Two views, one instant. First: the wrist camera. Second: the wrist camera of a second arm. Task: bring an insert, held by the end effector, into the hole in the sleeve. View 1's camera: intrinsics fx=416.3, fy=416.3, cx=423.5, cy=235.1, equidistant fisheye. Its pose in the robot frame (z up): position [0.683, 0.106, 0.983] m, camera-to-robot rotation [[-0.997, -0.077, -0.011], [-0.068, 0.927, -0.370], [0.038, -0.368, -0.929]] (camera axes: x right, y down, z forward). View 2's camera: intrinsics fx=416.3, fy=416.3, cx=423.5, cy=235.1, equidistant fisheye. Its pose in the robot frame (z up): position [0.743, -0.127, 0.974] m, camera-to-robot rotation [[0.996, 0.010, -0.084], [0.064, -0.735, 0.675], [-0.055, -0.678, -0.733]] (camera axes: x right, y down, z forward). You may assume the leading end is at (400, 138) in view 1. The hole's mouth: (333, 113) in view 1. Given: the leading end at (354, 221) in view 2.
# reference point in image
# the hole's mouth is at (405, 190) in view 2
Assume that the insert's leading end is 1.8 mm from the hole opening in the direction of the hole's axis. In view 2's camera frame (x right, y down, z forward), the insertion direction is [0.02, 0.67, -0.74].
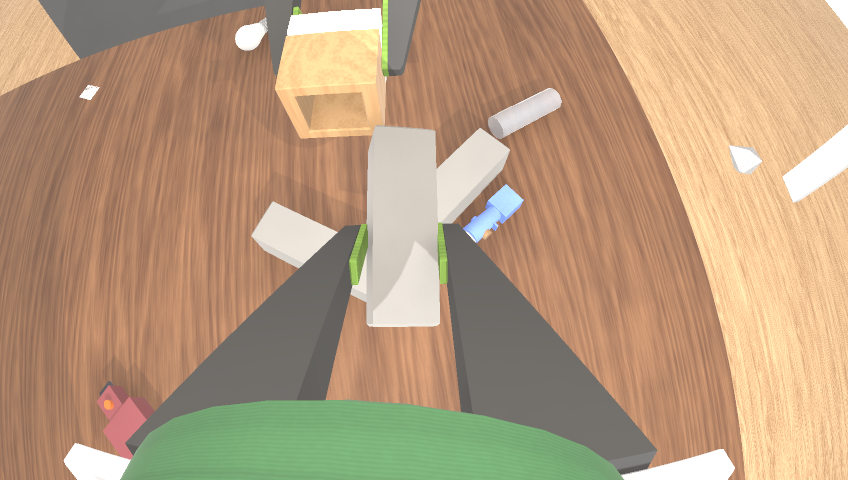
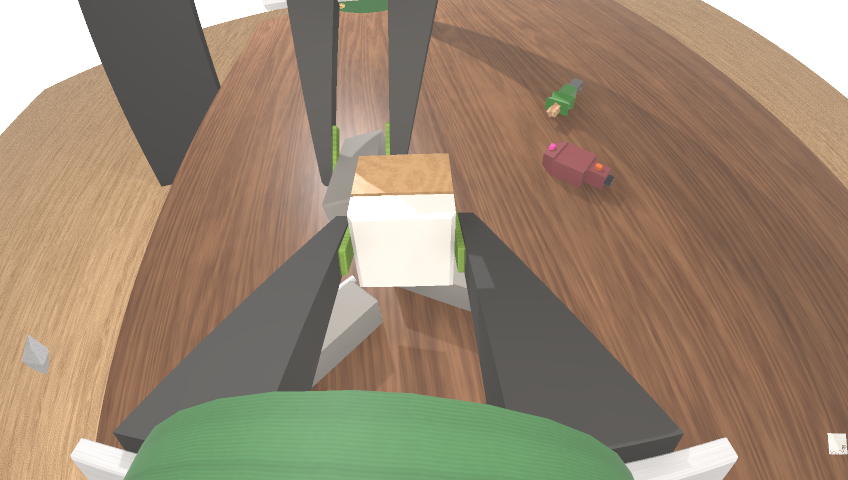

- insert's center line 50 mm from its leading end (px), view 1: (400, 257)
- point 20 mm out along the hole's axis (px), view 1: (329, 159)
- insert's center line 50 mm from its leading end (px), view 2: (364, 170)
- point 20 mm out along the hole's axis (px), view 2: (406, 165)
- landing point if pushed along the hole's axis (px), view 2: (353, 223)
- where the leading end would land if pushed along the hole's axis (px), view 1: (400, 134)
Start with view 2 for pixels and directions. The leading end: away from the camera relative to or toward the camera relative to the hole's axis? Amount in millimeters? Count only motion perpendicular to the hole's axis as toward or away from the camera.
away, 22 mm
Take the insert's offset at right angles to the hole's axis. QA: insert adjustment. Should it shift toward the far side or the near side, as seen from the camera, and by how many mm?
Near side, 22 mm
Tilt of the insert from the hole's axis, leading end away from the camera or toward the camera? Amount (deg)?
toward, 4.5°
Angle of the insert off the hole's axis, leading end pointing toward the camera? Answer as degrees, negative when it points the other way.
+4.5
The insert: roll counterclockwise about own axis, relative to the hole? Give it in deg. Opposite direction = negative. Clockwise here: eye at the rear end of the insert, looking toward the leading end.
-13.0
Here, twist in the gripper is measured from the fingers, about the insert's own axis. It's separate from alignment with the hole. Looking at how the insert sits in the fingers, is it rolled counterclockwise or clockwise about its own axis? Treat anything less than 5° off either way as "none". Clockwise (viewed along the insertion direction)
clockwise
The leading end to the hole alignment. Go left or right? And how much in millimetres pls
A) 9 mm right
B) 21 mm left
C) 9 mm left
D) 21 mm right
D
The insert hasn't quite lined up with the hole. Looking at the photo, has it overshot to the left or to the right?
It has overshot to the left.
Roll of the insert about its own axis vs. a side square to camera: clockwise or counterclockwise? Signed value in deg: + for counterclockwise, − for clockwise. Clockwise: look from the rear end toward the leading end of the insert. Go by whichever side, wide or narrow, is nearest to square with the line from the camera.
-29.1
